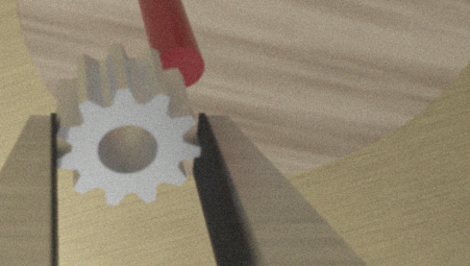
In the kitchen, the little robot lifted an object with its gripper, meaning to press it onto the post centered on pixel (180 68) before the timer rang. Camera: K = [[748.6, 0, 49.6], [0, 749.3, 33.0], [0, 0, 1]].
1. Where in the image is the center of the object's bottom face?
(120, 100)

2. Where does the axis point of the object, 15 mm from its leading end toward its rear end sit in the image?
(127, 148)

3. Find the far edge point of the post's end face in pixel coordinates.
(184, 88)

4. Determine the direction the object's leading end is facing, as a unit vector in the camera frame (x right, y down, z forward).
[0.00, -0.48, 0.88]

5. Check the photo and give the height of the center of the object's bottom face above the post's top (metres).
0.0090 m

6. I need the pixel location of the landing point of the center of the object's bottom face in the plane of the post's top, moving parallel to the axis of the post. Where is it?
(116, 75)

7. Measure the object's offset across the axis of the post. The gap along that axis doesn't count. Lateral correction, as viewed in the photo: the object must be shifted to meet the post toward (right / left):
Right

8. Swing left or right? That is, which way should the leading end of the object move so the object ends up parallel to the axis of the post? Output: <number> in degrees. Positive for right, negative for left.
0

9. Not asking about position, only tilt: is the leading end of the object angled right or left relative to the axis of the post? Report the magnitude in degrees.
0°
